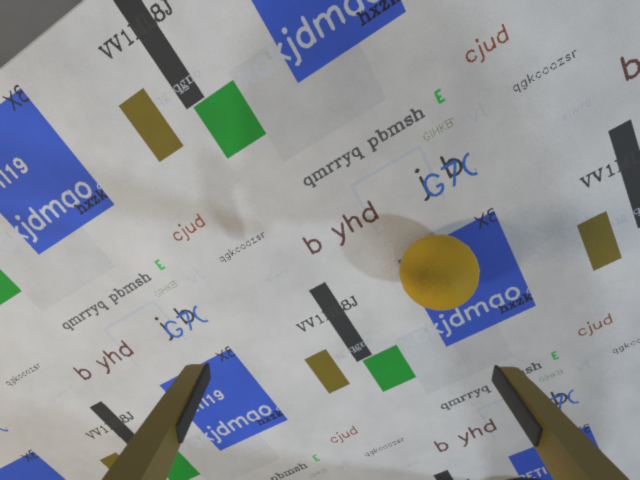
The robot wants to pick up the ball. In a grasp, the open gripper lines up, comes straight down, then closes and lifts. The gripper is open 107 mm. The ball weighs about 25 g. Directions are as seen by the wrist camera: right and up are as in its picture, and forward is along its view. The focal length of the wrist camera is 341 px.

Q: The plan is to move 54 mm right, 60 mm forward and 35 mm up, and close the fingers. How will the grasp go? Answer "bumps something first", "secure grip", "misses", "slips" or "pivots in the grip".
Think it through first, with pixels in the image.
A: Open fingertips: [341, 266] and [534, 267]
Their height above the table: 25 mm
Way in: clear.
The fingers overlap it by 18 mm from their tips.
Width at the pads: 41 mm
Once gripped, the pads press on it about 10° from head-on.
Weight: about 25 g
Center of mass: [437, 271], 5 mm horizontally from the middle of where it's gripped
The pads can hold that.
Answer: secure grip

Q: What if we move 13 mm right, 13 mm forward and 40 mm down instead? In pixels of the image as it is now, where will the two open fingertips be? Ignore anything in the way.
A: [252, 454] and [508, 456]

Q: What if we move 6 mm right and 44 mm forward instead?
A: [249, 337] and [459, 338]

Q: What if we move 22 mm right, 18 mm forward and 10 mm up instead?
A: [274, 332] and [522, 334]

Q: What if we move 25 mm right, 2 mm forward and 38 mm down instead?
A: [276, 466] and [553, 469]

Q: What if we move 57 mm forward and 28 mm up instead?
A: [243, 280] and [439, 281]

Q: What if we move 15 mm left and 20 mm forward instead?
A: [190, 353] and [434, 355]

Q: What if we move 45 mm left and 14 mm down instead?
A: [91, 407] and [372, 410]
